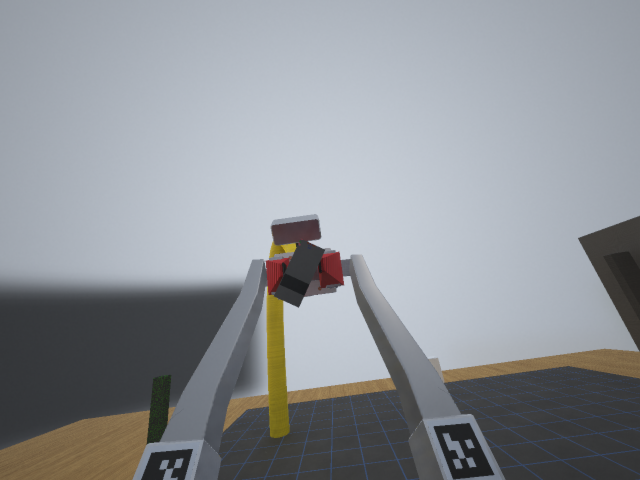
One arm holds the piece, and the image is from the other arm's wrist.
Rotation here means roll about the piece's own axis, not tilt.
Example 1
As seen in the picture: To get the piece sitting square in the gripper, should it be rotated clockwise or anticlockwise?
Anticlockwise
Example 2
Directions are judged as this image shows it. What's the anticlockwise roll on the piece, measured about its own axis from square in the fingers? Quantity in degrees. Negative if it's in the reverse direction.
-31.5
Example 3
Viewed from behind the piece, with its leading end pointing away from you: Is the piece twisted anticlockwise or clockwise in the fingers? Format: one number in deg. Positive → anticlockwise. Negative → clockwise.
31.5
